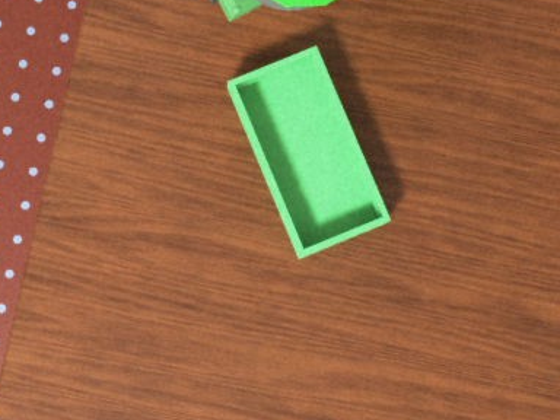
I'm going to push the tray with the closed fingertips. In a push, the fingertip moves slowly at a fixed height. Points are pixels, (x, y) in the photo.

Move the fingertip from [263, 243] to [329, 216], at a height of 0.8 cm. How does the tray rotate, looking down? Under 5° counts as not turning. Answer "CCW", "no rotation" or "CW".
CCW
